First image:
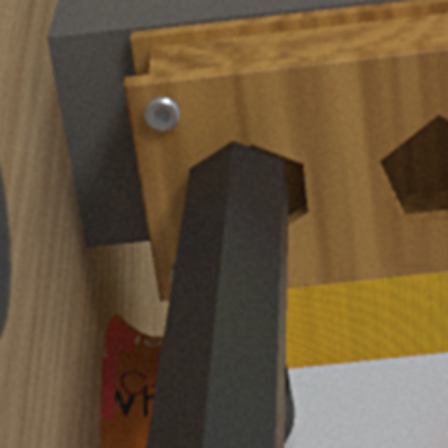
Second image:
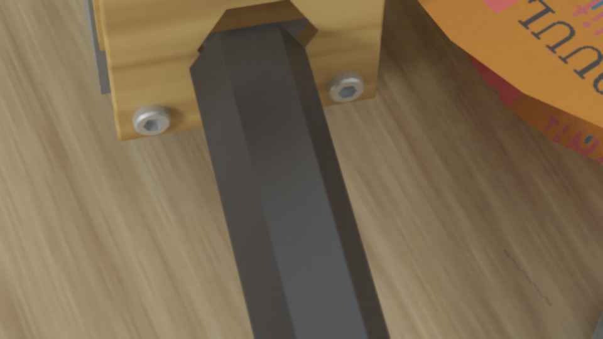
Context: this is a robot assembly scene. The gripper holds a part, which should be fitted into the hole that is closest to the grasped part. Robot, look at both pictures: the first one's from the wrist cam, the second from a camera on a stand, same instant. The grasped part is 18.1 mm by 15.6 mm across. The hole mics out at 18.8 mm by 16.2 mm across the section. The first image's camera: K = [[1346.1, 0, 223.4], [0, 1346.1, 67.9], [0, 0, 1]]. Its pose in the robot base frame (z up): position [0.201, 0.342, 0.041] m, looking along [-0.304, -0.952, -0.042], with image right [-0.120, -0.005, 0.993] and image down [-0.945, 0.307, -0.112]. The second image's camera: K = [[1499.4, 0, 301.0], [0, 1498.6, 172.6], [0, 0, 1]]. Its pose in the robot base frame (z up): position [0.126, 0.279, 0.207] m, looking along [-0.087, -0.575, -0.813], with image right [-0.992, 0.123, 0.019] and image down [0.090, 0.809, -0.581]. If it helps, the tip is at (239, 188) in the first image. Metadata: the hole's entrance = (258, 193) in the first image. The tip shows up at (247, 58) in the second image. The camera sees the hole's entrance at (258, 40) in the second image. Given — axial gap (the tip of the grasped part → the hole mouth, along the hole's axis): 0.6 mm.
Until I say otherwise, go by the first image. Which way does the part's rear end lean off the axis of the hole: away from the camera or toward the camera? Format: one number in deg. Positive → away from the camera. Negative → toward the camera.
1
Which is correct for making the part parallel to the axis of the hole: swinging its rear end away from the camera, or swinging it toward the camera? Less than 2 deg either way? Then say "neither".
neither
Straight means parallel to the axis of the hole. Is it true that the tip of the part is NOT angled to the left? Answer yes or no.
yes
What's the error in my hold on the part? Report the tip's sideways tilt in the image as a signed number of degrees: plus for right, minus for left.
3°
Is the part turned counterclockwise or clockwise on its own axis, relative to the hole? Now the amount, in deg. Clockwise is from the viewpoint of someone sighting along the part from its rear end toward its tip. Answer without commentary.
0 deg
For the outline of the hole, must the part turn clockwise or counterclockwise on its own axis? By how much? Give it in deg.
0 deg
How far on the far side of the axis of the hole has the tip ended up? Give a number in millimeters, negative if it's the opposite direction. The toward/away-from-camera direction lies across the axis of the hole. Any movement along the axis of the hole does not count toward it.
-2
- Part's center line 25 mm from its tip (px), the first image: (232, 270)
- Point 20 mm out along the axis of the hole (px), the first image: (262, 256)
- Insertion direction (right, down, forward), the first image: [-0.01, -0.40, 0.91]
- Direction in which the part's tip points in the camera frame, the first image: [0.05, -0.41, 0.91]
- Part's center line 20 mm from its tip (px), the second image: (276, 167)
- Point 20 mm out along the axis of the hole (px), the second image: (287, 144)
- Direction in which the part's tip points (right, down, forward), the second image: [-0.23, -0.83, 0.51]
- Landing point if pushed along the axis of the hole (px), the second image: (246, 55)
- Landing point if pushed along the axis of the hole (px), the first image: (239, 186)
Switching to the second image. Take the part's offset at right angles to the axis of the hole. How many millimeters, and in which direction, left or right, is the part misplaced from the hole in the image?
2 mm, left
